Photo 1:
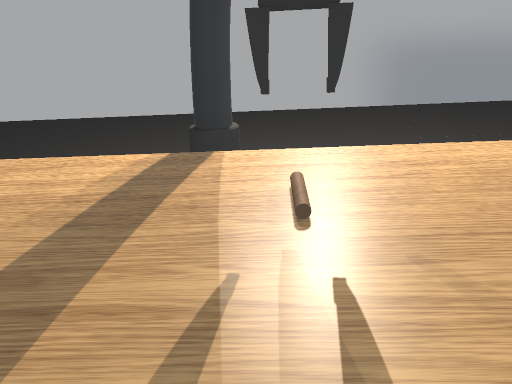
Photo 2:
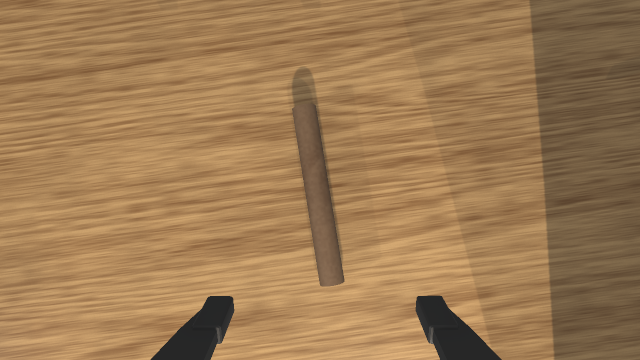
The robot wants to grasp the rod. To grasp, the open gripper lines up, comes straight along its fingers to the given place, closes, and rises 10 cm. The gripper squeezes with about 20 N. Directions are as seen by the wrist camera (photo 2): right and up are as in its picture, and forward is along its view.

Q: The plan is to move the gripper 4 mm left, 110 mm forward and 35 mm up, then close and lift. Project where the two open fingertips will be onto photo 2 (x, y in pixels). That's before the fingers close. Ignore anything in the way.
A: [267, 195] and [364, 194]

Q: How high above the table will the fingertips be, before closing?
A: 8 mm

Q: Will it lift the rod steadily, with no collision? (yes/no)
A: yes
